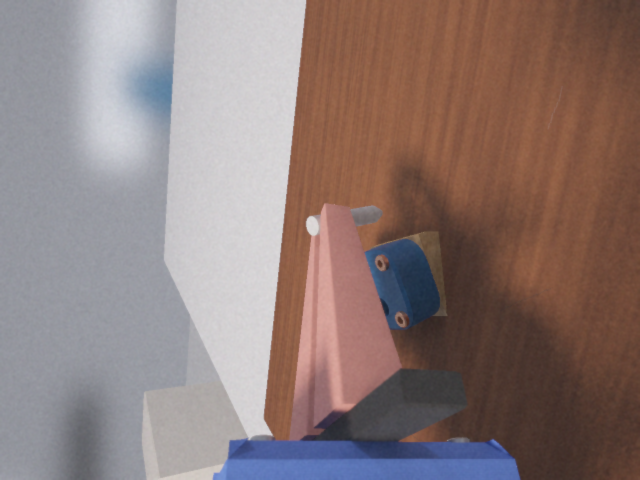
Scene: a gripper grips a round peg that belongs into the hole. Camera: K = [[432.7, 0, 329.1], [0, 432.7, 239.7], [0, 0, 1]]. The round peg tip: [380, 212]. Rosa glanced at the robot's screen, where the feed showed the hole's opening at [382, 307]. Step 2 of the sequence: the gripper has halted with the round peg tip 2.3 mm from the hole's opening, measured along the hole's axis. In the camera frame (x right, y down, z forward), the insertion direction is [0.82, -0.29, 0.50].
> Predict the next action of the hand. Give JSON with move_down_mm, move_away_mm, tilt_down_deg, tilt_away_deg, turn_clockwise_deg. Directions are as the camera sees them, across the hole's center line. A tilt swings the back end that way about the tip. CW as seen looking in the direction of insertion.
{"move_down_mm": 34.6, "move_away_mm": 27.3, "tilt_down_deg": 4, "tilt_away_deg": 10, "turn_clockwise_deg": 0}
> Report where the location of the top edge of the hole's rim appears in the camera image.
[378, 298]
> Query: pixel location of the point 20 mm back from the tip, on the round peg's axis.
[340, 220]
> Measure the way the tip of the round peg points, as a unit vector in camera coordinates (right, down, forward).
[0.76, -0.17, 0.63]
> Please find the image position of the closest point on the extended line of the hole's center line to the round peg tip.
[378, 309]
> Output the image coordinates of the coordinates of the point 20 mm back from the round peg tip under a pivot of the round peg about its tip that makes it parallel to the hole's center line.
[336, 227]
